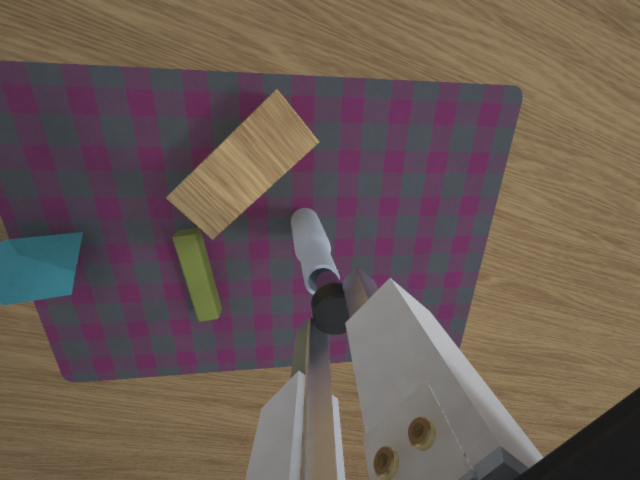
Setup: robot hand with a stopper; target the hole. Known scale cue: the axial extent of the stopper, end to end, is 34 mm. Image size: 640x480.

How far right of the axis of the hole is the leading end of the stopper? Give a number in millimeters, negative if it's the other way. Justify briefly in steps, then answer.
Tip at [327, 280], hole at [322, 280]
Gap along the axis ≈ 2.2 mm
Pushed straight in, it lands at [326, 278]
Its miss has a component of 5.0 px right
Scale that way ≈ 1.75 px/mm
Offset = 5.0 / 1.75 = 2.9 mm
Final answer: 2.9
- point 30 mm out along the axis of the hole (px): [331, 310]
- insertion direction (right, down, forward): [-0.12, -0.36, 0.92]
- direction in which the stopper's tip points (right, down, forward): [-0.10, -0.38, 0.92]
